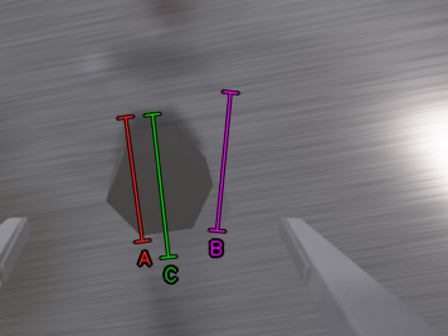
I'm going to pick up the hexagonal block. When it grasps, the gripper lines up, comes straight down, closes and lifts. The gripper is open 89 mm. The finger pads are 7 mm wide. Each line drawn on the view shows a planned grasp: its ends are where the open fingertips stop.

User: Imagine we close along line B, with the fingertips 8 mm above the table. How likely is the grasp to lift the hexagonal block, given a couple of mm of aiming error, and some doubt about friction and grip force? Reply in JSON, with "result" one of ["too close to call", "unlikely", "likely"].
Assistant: {"result": "unlikely"}
